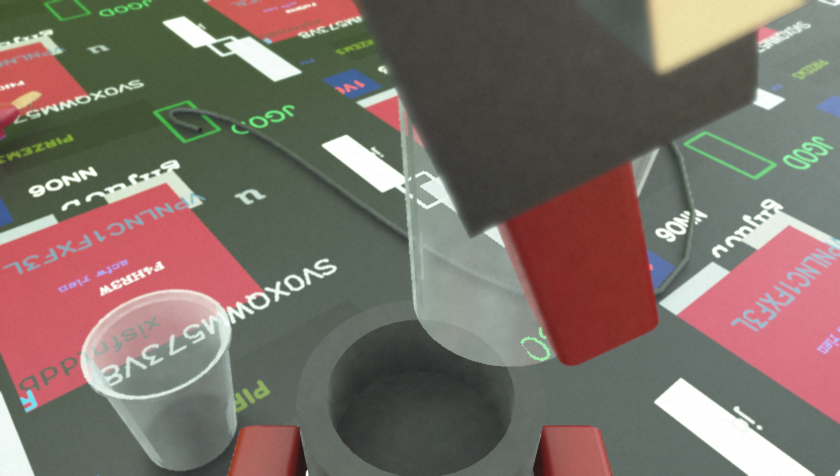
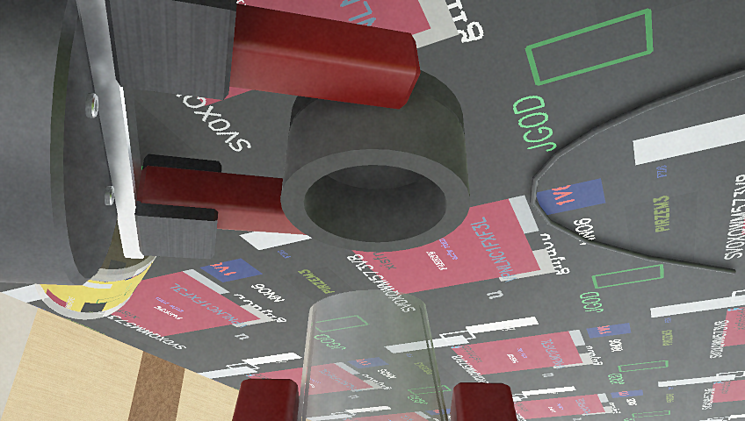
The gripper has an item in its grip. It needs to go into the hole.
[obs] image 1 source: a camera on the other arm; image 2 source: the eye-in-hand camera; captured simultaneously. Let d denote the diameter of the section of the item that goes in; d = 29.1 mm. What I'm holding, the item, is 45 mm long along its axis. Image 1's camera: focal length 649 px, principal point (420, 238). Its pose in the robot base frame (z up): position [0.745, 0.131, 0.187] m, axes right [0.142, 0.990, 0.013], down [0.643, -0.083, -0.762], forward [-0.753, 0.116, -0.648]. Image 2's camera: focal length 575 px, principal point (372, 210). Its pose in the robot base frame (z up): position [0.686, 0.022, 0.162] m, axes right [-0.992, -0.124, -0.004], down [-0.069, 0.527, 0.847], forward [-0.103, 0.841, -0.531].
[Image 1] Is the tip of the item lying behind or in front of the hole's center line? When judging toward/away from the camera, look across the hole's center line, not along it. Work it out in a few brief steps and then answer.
Image 1: tip at (497, 302), hole at (421, 390)
Image 2: tip at (367, 311), hole at (375, 207)
Let g be the gap along the axis, d the offset away from image 1's camera, and s the offset to the right in image 1
s ≈ 12.6 mm
In image 1 it looks 15.0 mm out along the axis: 0.58 g + 0.81 d - 0.07 s = 15.0
In image 2 it looks 26.0 mm out along the axis: 0.84 g + 0.19 d + 0.5 s = 26.0
Solving: g = 22.7 mm, d = 3.4 mm
=> Behind

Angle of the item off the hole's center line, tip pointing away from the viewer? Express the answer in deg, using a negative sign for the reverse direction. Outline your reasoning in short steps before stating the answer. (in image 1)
If it were straight, the item would be seen about 44° from end-on
It's seen about 48° from end-on
Its tail end leans 48 - 44 = 4° away from the viewer, so its tip points toward the viewer
=> -4

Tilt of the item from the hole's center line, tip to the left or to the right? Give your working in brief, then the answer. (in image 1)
Tip at (497, 302)
10 mm back along its center line: (505, 256)
If it were straight, that would be at (503, 259)
The difference has a component of 1.7 px to the right
At about 6.22 px/mm, that's 1.7 / 6.22 = 0.3 mm
Its tail end leans asin(0.3 / 10) = 2° that way, so its tip points to the left
=> Left

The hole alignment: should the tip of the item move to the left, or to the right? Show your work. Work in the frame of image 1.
Tip at (497, 302), hole at (421, 390)
Gap along the axis ≈ 22.6 mm
Pushed straight in, it lands at (487, 381)
Its miss has a component of 65.4 px to the right
Scale that way ≈ 5.19 px/mm
Offset = 65.4 / 5.19 = 12.6 mm
=> Left
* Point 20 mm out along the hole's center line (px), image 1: (422, 320)
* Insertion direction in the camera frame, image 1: [-0.01, 0.75, 0.66]
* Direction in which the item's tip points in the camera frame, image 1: [-0.05, 0.80, 0.60]
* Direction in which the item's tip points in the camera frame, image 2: [-0.04, -0.87, 0.49]
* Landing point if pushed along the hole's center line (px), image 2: (369, 233)
